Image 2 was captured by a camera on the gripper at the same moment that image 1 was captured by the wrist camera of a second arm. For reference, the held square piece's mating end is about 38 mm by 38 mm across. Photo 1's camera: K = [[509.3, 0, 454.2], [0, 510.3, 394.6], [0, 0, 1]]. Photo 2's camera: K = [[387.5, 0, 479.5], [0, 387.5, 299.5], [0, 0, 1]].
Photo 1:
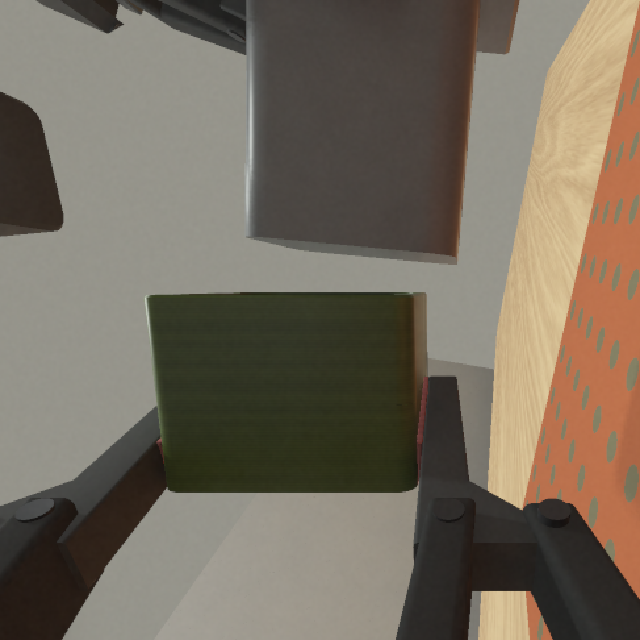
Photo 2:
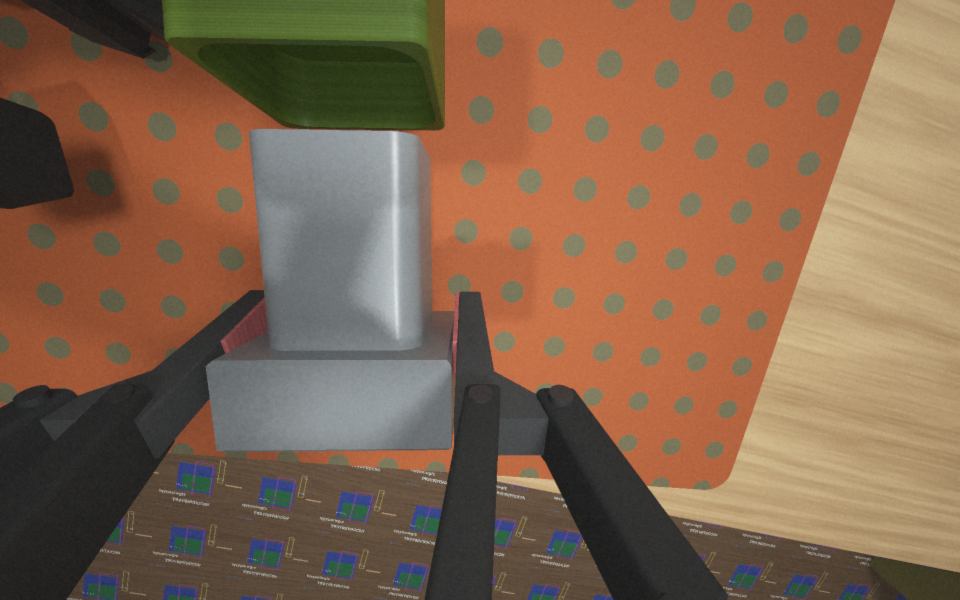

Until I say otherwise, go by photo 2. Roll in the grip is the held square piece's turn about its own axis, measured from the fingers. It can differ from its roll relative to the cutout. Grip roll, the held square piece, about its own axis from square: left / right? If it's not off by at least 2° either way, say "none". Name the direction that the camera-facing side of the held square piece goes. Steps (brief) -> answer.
Across its tip, its midline runs from (279, 146) to (425, 148)
Square in the fingers, that would run from (279, 146) to (425, 148)
So it's rolled about 0°
Answer: none
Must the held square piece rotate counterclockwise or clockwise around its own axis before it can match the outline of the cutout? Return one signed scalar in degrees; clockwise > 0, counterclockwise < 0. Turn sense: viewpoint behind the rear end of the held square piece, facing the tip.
-1
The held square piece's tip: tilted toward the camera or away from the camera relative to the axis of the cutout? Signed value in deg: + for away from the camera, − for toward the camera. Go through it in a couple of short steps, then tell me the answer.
If it were straight, the held square piece would be seen about 75° from end-on
It's seen about 80° from end-on
Its rear end leans 80 - 75 = 5° away from the camera, so its tip points toward the camera
Answer: -5
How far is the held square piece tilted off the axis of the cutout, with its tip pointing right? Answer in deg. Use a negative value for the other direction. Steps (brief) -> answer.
Tip at (352, 147)
50 mm back along its center line: (362, 331)
If it were straight, that would be at (357, 335)
The difference has a component of 5.4 px right
At about 3.73 px/mm, that's 5.4 / 3.73 = 1.4 mm
Its rear end leans asin(1.4 / 50) = 2° that way, so its tip points left
Answer: -2
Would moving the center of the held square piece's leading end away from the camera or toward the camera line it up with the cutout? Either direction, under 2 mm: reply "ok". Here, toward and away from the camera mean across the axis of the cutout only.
toward
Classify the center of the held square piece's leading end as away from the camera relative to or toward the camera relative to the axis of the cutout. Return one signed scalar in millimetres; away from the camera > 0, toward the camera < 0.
11.2
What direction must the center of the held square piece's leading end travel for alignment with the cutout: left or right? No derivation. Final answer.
left
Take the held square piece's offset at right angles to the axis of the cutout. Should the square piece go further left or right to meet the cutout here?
left
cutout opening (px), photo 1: (311, 293)
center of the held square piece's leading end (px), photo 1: (365, 252)
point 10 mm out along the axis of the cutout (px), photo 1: (309, 244)
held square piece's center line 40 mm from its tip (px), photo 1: (376, 35)
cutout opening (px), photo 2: (338, 96)
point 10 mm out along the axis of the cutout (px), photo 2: (339, 140)
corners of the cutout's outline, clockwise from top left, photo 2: (175, 42), (417, 46), (438, 128), (289, 126)
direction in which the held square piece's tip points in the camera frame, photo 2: [0.01, -0.98, -0.19]
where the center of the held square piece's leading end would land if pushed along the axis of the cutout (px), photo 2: (352, 115)
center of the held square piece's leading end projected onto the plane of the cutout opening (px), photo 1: (366, 293)
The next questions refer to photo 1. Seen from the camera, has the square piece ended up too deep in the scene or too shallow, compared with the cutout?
Too shallow
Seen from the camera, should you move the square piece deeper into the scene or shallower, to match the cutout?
Deeper
